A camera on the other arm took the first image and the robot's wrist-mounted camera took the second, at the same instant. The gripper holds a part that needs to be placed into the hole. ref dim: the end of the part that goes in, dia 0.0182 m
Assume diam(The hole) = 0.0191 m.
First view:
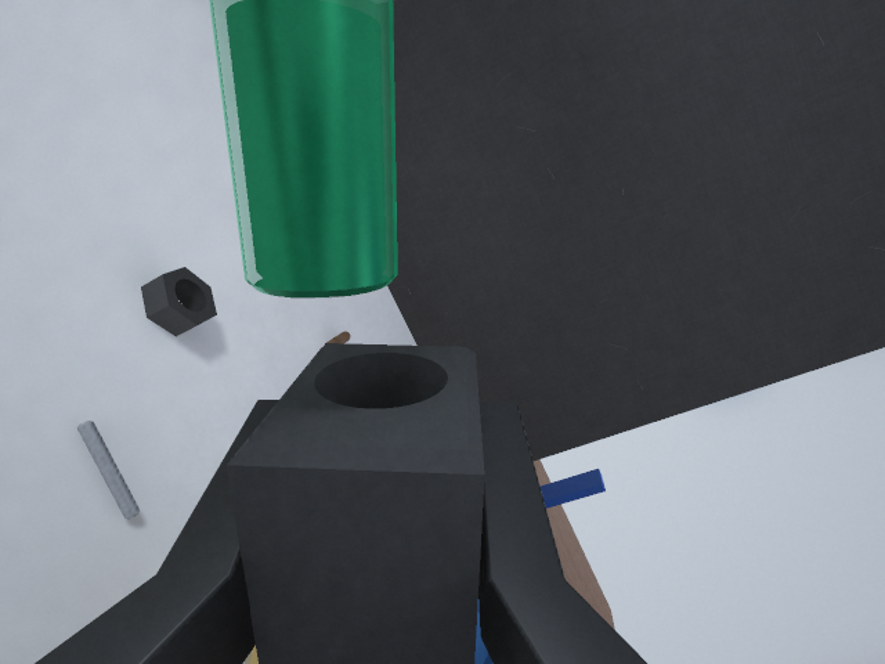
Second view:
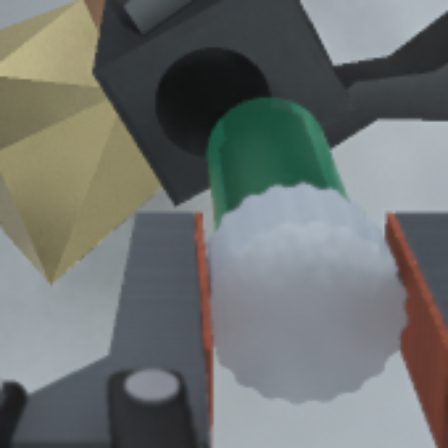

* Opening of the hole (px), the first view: (382, 376)
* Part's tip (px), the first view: (324, 281)
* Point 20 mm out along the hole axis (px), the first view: (378, 237)
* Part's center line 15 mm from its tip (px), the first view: (315, 151)
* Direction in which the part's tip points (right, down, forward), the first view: [-0.01, 0.95, 0.33]
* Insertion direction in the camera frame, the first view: [-0.01, 0.95, 0.33]
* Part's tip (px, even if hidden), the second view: (266, 151)
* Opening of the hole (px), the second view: (213, 103)
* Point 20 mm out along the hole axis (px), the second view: (219, 147)
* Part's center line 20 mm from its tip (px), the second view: (279, 205)
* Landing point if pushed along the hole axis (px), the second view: (258, 118)
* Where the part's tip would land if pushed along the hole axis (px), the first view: (332, 391)
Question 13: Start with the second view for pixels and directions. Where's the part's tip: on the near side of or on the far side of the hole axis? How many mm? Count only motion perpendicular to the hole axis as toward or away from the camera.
4.0 mm to the far side
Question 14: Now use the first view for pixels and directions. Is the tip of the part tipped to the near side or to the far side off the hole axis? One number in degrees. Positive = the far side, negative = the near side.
0
